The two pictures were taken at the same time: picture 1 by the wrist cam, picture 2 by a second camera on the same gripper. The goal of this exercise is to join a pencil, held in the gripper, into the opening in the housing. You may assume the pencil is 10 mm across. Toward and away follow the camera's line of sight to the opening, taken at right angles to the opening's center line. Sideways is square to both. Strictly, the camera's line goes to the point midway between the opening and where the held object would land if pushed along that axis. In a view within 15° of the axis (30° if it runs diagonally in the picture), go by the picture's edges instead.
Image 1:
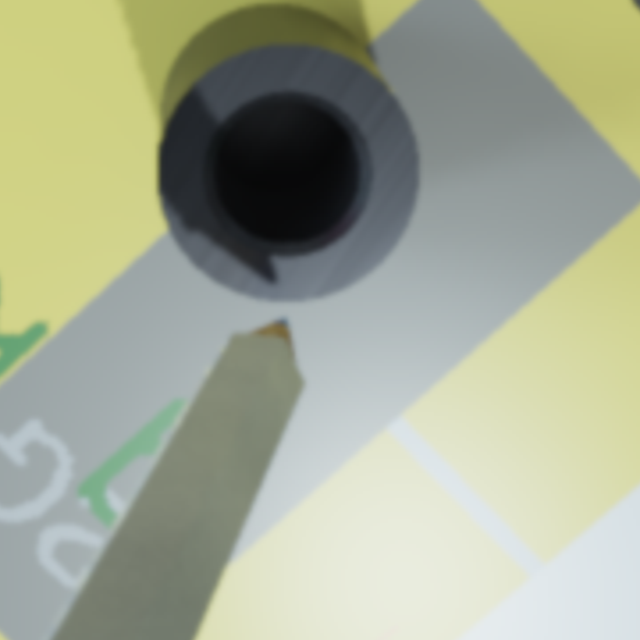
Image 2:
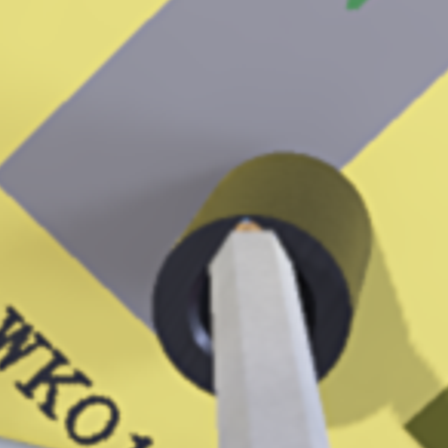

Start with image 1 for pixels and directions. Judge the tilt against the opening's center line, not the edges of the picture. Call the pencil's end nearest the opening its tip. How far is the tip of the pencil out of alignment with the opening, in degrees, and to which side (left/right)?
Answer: 11 degrees, right
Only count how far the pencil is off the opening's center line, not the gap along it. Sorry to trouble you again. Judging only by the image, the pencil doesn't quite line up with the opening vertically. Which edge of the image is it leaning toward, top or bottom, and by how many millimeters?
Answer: Bottom, 15.0 mm
